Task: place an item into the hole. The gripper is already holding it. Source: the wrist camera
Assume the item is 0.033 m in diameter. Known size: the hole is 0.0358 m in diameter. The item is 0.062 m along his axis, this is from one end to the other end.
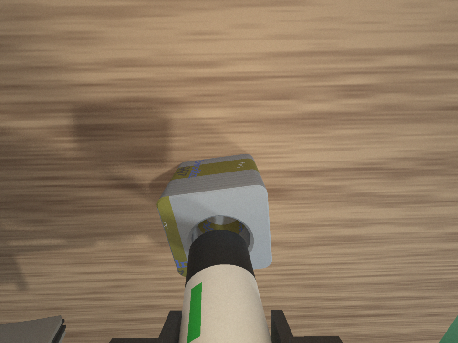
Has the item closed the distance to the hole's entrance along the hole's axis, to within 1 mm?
No
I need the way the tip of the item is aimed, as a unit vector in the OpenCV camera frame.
[-0.11, -0.38, 0.92]
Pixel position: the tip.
(218, 252)
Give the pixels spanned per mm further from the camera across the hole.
1.3
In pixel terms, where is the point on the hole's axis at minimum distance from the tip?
(220, 253)
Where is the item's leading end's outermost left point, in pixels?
(188, 254)
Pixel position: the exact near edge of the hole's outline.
(221, 218)
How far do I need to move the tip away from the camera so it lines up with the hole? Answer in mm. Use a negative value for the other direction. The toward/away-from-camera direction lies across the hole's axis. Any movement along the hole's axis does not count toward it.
0.2
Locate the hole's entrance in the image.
(220, 242)
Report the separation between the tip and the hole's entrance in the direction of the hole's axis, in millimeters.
8.1 mm
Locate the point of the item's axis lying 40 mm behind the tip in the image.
(224, 334)
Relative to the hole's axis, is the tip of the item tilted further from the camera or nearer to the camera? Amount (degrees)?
Further, 1°
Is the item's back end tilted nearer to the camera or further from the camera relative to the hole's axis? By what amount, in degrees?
Nearer, 1°
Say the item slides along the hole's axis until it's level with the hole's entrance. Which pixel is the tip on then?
(219, 242)
